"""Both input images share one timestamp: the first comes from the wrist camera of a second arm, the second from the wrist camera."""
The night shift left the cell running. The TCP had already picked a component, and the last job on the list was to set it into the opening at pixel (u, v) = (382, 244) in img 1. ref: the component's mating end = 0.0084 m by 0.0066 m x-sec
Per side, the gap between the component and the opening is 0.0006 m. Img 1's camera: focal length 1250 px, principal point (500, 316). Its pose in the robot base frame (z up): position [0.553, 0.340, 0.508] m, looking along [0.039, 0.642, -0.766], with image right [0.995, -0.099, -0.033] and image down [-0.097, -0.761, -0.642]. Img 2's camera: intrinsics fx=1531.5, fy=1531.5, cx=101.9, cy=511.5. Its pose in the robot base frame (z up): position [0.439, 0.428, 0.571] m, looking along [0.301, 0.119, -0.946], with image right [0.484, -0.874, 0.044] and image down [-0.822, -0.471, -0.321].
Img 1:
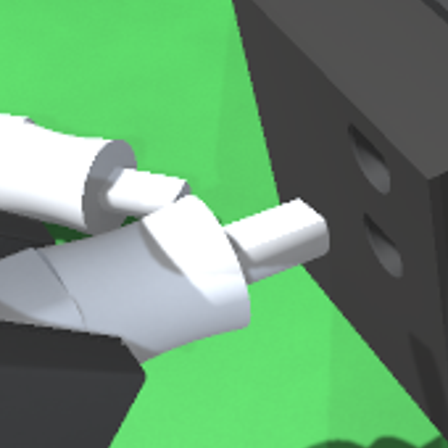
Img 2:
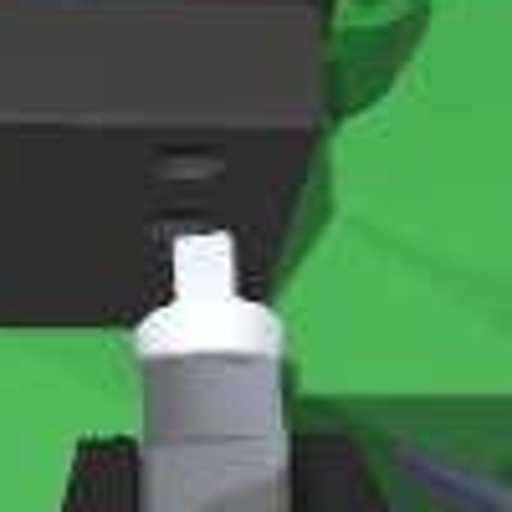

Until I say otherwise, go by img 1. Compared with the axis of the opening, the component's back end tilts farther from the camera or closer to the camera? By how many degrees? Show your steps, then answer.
If it were straight, the component would be seen about 75° from end-on
It's seen about 70° from end-on
Its back end leans 75 - 70 = 5° closer to the camera, so its tip points farther from the camera
So: Closer, 5°
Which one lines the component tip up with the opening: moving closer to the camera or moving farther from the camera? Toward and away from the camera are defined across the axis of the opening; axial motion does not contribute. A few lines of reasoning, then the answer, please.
Img 1: tip at (314, 224), opening at (382, 244)
Img 2: tip at (203, 245), opening at (178, 222)
Let g be the gap along the axis, d the offset away from img 1's camera, and s the offset downward in img 1
s ≈ -6.7 mm
In img 1 it looks 6.6 mm out along the axis: 0.96 g + 0.3 d + 0.01 s = 6.6
In img 2 it looks 3.3 mm across the axis (right is positive): -0.74 d + 0.67 s = 3.3
Solving: g = 10.2 mm, d = -10.5 mm
So: Farther
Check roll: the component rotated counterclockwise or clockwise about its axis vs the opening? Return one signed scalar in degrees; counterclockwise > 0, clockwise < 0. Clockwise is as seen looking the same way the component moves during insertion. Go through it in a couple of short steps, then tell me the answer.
Across its tip, its midline runs from (311, 203) to (317, 244)
Matched to the opening, that would run from (313, 206) to (315, 241)
So it's rolled about 13° counterclockwise
So: 13
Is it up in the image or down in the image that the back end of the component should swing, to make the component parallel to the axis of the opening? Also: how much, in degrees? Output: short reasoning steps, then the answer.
Tip at (314, 224)
30 mm back along its center line: (95, 308)
If it were straight, that would be at (102, 329)
The difference has a component of 21.7 px up in the image
At about 8.28 px/mm, that's 21.7 / 8.28 = 2.6 mm
Its back end leans asin(2.6 / 30) = 5° that way, so its tip points down in the image
So: Down, 5°
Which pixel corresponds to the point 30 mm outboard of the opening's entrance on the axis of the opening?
(192, 342)
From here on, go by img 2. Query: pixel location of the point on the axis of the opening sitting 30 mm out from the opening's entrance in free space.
(184, 418)
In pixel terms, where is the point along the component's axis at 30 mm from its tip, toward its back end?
(213, 444)
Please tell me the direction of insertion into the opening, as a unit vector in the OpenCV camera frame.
[-0.01, -0.95, 0.32]
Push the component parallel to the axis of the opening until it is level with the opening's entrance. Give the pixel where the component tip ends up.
(201, 178)
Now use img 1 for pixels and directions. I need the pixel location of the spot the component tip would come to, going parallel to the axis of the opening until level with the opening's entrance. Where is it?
(380, 191)
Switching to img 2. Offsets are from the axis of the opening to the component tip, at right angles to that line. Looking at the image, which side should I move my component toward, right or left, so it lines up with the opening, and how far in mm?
Left, 3.4 mm
